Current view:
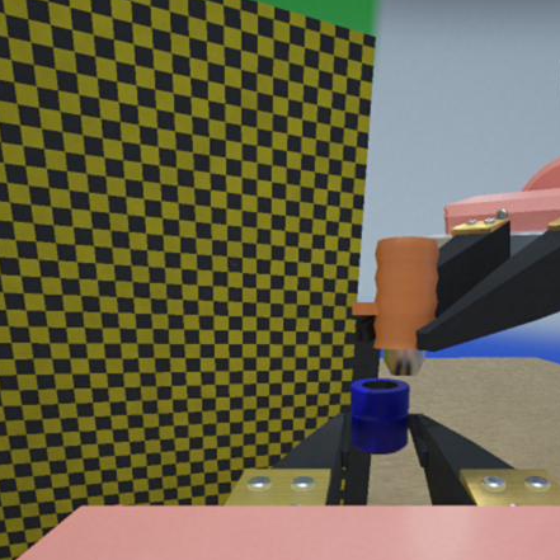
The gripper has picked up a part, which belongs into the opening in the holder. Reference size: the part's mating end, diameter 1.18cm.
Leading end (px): (403, 374)
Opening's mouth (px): (380, 384)
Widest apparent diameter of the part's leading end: 26 px
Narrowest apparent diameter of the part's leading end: 3 px
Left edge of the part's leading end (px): (390, 374)
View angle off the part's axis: 84°
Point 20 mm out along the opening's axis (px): (380, 329)
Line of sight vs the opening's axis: 76°
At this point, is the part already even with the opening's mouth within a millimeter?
No
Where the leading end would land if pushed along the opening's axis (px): (402, 414)
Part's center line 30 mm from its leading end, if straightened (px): (407, 264)
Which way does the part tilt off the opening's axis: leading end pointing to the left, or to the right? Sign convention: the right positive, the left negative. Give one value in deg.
0
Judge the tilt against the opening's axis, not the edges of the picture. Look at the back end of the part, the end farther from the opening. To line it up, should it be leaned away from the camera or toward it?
Toward it
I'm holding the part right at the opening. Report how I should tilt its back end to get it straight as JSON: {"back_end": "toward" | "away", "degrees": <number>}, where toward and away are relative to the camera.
{"back_end": "toward", "degrees": 7}
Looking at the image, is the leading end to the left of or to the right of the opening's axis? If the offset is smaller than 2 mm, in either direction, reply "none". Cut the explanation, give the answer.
Right
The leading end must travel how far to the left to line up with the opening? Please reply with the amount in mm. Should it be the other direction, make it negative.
8
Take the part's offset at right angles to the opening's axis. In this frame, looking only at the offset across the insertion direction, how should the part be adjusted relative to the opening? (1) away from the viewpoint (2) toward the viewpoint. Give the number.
1
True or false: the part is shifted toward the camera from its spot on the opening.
True
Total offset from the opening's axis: 36 mm
